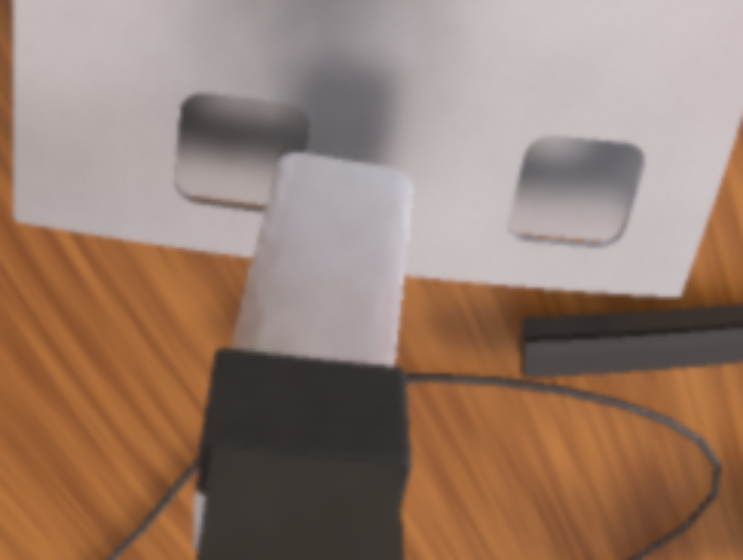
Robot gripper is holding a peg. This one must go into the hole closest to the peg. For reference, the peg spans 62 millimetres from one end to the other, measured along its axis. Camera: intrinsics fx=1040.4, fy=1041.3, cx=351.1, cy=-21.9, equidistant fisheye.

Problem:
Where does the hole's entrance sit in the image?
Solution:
[240, 155]
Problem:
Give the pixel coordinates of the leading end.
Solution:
[338, 209]
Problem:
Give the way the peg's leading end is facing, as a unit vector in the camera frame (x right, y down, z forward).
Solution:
[0.11, -0.53, 0.84]
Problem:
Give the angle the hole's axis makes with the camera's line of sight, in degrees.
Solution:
31 degrees
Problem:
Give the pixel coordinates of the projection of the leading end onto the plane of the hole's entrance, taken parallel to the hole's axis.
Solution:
[339, 159]
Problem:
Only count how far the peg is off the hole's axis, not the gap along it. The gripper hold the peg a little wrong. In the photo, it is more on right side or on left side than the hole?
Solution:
Right side
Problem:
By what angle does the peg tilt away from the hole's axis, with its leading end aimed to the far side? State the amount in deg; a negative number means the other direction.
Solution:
-13
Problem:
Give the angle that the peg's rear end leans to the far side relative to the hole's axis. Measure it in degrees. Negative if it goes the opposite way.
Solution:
+13
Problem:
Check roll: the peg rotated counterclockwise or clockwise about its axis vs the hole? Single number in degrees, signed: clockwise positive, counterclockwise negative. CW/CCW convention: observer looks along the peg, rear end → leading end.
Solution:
0
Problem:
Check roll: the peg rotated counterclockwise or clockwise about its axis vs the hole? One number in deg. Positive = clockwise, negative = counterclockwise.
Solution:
0
